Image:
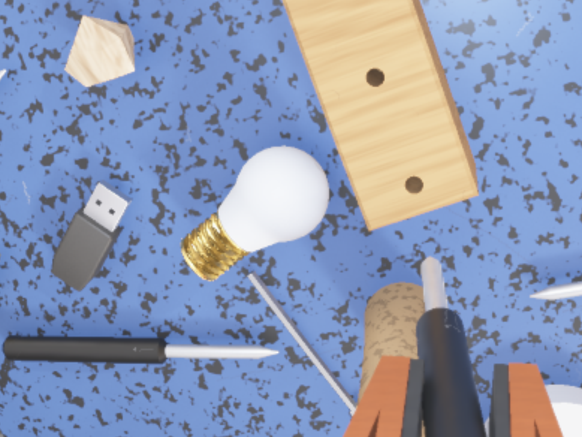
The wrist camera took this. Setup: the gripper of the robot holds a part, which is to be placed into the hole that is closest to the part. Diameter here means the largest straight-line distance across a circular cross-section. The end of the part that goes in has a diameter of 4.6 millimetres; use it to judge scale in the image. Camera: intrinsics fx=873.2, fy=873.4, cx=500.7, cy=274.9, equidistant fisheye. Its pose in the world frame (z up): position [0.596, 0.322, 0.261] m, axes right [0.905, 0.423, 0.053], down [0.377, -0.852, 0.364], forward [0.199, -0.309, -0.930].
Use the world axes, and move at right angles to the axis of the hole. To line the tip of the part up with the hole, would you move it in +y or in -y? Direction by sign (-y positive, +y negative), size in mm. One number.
-4.9
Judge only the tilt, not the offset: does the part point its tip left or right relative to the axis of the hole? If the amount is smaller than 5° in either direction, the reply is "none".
none
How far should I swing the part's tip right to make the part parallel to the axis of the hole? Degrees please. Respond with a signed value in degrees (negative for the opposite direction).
4
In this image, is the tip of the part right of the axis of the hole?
yes
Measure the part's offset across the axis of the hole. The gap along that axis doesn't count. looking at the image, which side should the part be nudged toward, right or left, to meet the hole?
left
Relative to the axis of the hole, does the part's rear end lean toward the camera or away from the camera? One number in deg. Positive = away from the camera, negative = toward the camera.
-1
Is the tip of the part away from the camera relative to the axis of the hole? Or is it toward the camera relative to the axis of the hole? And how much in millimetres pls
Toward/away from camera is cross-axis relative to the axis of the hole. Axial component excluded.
away, 6.9 mm
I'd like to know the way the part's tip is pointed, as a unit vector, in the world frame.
[-0.06, -0.04, -1.00]
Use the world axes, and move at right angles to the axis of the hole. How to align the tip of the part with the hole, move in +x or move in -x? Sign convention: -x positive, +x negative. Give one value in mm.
7.6
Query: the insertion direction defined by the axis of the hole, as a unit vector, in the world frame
[0.00, 0.00, -1.00]
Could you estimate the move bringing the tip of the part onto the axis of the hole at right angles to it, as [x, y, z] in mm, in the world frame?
[-7.6, 4.9, 0.0]
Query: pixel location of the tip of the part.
(429, 257)
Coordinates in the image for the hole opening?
(414, 185)
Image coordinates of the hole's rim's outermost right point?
(423, 186)
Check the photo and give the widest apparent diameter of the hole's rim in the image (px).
19 px
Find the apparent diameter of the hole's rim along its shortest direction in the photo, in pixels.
18 px
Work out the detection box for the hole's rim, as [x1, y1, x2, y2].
[404, 176, 423, 194]
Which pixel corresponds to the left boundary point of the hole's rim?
(404, 184)
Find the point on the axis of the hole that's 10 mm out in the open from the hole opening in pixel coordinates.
(412, 195)
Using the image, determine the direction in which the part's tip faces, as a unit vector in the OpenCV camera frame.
[-0.12, -0.35, 0.93]
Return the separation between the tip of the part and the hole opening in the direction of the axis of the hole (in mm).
35.6 mm
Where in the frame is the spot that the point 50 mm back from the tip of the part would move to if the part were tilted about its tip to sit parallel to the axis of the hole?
(423, 354)
